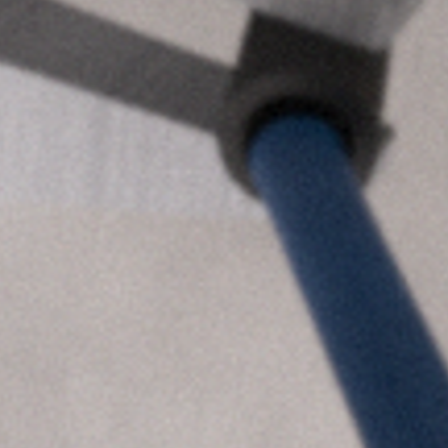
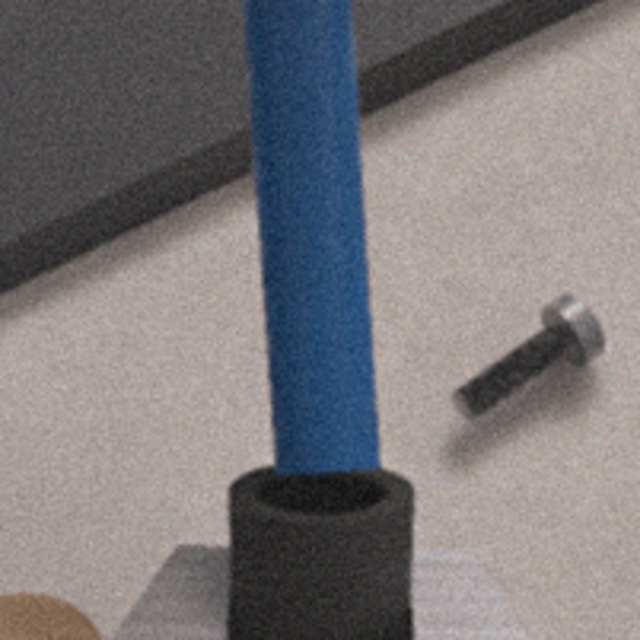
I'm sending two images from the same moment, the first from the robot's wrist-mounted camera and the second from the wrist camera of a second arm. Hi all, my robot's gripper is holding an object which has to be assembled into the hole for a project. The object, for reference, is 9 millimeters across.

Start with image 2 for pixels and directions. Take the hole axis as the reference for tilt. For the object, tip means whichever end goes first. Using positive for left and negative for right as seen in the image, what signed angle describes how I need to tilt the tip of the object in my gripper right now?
4°
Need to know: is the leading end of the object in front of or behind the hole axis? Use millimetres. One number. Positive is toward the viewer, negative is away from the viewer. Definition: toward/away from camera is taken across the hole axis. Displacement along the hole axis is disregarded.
-0.1
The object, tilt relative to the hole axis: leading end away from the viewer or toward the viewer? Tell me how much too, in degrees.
toward, 19 deg
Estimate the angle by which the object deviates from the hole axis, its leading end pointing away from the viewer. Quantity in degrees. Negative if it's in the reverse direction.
-19
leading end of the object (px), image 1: [295, 159]
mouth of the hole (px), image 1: [297, 145]
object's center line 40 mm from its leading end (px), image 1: [407, 409]
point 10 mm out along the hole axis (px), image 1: [285, 201]
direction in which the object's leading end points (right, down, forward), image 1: [-0.30, -0.63, 0.72]
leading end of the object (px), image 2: [328, 471]
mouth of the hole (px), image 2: [321, 489]
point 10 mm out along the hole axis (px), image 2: [322, 373]
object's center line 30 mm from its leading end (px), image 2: [304, 107]
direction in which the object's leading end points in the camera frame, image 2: [0.07, 1.00, 0.06]
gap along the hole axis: 1.6 mm
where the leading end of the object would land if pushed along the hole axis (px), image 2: [327, 489]
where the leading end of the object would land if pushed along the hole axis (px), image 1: [297, 150]
